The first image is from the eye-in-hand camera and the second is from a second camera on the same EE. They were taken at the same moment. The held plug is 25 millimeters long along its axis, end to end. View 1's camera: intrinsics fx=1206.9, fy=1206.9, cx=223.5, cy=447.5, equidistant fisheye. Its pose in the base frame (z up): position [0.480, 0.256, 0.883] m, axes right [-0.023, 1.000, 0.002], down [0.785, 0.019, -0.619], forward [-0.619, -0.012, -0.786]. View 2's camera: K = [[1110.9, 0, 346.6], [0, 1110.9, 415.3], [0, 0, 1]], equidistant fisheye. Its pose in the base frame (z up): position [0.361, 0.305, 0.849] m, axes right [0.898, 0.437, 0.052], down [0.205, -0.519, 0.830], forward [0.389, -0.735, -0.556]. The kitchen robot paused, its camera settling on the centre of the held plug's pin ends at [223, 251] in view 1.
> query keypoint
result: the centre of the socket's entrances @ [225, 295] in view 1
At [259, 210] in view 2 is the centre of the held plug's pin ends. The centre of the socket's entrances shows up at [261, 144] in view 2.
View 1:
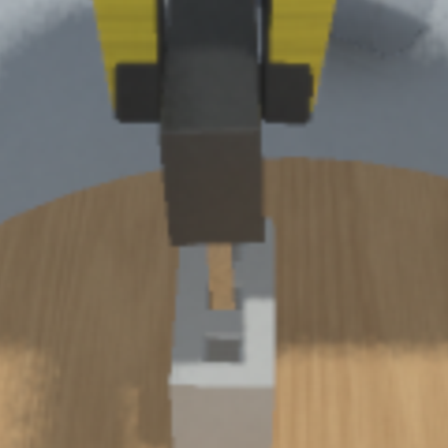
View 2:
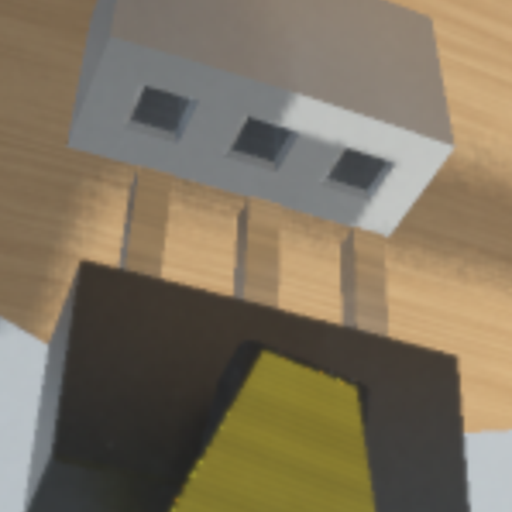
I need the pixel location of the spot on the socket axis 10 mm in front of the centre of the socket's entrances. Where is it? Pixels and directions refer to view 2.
[261, 241]
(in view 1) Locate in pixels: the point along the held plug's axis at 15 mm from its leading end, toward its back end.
[216, 140]
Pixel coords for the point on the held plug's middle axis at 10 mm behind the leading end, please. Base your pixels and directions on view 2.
[254, 324]
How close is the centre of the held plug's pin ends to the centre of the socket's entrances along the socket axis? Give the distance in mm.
6.8 mm
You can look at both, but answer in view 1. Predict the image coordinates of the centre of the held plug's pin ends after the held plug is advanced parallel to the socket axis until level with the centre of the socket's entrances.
[222, 295]
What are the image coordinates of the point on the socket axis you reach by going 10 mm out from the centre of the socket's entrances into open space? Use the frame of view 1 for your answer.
[225, 229]
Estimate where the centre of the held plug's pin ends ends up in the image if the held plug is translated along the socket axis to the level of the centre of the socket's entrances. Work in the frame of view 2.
[259, 146]
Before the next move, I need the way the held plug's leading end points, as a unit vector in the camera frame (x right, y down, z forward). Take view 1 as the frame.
[0.05, 0.63, 0.77]
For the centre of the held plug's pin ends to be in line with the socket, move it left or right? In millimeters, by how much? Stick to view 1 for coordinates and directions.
0.3 mm right
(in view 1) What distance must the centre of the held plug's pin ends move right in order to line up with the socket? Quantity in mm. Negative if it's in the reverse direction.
+0.3
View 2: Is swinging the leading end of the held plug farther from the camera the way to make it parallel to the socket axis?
yes
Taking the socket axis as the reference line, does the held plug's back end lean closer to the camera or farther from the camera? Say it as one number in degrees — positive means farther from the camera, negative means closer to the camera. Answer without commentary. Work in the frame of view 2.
+2
